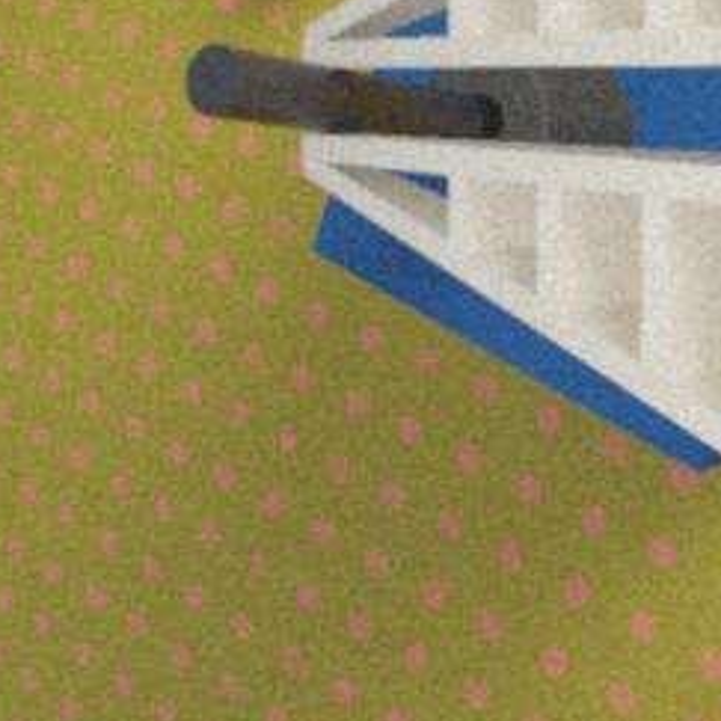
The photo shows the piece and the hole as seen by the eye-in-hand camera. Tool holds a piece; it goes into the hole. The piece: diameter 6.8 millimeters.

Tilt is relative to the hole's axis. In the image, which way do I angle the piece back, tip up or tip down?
Tip up

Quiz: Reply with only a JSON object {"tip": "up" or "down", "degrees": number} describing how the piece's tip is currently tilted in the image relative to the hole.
{"tip": "down", "degrees": 4}

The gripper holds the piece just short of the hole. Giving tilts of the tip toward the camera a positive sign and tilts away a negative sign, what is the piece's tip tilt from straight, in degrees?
-2°

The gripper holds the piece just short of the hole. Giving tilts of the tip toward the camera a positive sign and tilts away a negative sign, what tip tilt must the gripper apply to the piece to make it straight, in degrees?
+2°

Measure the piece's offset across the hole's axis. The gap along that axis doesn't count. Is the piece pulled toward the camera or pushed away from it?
pulled

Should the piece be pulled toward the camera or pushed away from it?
pushed

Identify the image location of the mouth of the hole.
(479, 121)

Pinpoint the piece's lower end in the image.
(457, 121)

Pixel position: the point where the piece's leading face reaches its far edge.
(432, 120)

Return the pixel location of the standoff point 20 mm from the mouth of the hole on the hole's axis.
(391, 116)

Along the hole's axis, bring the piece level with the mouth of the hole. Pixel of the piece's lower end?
(543, 126)

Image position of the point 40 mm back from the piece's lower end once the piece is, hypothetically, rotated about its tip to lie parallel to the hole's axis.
(227, 110)

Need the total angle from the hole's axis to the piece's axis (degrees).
4 degrees
